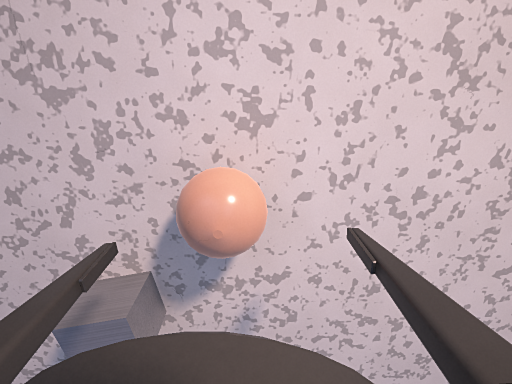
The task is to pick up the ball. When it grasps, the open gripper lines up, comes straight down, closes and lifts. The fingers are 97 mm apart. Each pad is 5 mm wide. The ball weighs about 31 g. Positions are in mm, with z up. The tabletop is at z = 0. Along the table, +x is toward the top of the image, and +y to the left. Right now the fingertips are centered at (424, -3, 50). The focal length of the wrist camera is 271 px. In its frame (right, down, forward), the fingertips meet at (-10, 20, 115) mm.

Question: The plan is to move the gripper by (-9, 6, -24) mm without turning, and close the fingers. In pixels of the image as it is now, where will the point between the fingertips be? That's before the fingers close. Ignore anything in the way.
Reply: (223, 231)

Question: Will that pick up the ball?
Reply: Yes.
